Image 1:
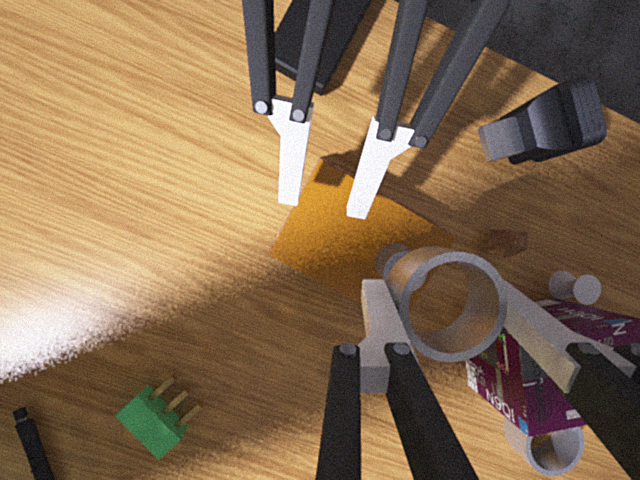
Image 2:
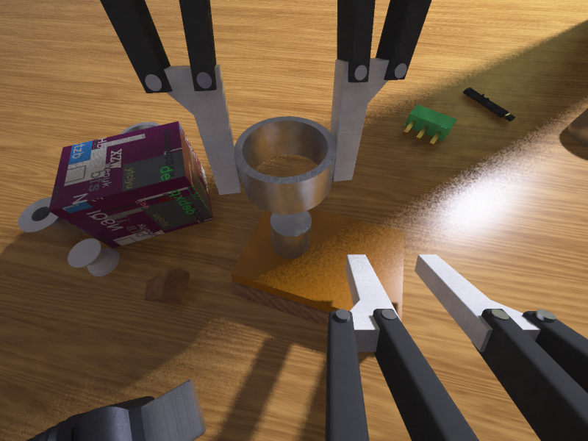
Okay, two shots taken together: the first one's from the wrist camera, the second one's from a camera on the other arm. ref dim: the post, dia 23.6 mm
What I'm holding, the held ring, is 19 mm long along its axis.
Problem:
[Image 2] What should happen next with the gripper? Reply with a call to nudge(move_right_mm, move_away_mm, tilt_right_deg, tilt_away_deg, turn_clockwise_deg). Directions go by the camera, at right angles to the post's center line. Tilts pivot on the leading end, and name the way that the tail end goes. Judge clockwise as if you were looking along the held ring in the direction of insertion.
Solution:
nudge(2.2, -0.4, 3, 6, 0)
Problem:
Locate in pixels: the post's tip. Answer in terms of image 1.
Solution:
(405, 272)
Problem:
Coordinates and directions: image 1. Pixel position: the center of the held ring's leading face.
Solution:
(430, 293)
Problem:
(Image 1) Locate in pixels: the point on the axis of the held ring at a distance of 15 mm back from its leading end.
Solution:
(448, 304)
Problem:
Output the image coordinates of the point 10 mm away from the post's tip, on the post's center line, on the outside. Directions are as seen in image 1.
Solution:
(411, 278)
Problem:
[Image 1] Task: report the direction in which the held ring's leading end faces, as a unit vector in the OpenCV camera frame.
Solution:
[-0.07, -0.08, 0.99]
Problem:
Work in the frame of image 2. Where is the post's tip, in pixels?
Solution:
(291, 219)
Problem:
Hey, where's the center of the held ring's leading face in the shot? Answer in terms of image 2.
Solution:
(287, 179)
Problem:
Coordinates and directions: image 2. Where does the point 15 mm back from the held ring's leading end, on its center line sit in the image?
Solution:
(285, 154)
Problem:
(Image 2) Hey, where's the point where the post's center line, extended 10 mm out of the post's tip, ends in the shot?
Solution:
(291, 207)
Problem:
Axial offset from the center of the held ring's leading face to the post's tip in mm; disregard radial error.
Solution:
29.5 mm
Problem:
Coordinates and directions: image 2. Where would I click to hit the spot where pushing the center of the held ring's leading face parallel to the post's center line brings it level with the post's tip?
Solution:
(287, 219)
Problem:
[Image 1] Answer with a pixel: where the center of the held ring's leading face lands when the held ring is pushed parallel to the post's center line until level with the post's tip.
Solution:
(408, 273)
